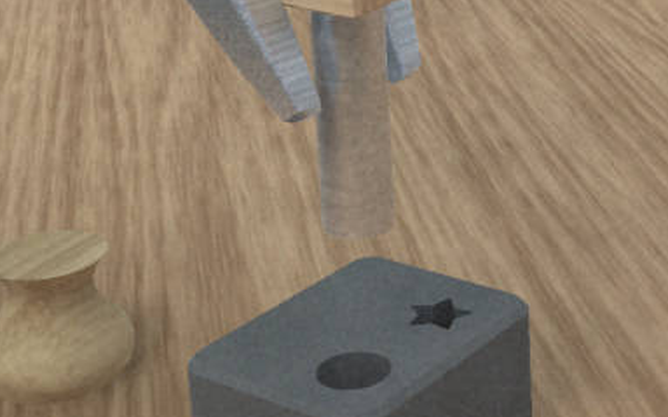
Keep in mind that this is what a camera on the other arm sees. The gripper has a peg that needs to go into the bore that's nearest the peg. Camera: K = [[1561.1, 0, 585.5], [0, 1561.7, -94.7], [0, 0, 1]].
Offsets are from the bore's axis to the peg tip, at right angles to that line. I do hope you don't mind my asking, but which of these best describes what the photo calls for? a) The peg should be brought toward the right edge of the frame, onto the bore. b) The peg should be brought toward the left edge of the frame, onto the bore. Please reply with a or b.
b
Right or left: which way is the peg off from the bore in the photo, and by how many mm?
Right, 2.1 mm
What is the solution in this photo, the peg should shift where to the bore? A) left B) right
A
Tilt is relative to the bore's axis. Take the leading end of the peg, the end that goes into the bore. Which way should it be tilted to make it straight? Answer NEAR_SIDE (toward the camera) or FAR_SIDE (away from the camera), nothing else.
NEAR_SIDE
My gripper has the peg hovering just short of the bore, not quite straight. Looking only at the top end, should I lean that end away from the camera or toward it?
Away from the camera.
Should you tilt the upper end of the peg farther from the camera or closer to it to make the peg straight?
farther
